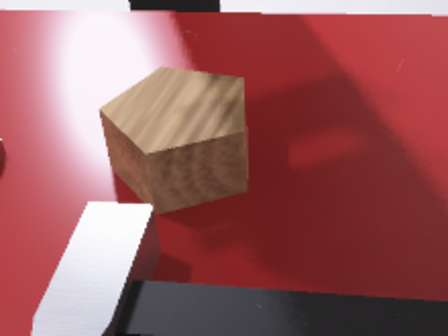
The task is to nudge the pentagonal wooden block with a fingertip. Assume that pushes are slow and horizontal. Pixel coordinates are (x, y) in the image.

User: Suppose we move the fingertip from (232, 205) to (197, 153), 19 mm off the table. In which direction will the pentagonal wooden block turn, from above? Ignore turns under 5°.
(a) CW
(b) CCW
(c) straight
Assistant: c
